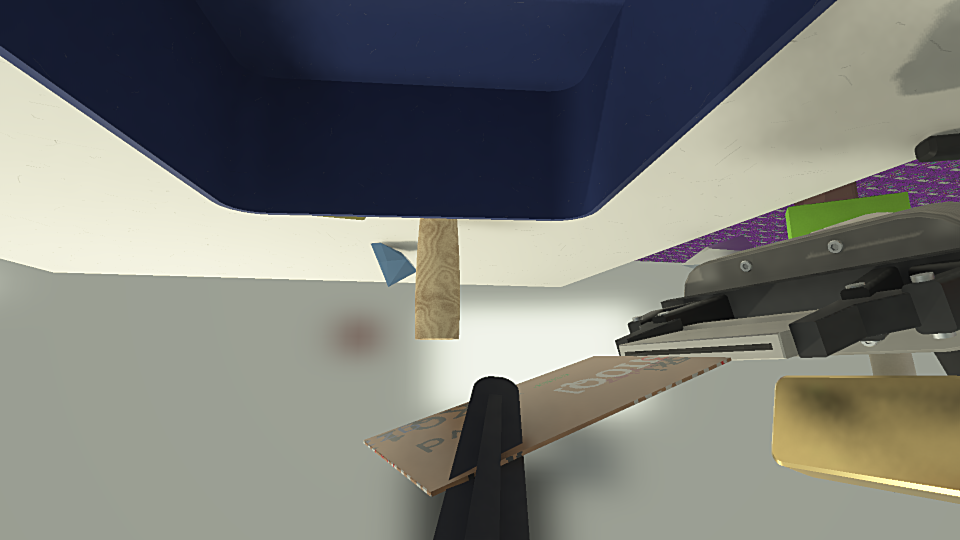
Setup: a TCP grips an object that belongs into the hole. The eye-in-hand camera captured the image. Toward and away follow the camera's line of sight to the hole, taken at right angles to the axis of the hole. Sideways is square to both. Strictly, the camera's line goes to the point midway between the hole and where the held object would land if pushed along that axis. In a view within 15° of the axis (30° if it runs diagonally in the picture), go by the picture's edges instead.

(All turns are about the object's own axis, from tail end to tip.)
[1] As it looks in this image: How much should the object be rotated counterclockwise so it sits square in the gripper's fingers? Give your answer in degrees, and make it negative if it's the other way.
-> -30

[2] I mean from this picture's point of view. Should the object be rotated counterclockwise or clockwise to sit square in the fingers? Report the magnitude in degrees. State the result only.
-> clockwise, 30°

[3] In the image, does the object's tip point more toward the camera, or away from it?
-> away

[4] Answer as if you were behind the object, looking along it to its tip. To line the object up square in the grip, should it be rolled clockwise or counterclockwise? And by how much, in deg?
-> clockwise, 30°

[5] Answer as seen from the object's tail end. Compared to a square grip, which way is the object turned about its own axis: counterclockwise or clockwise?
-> counterclockwise
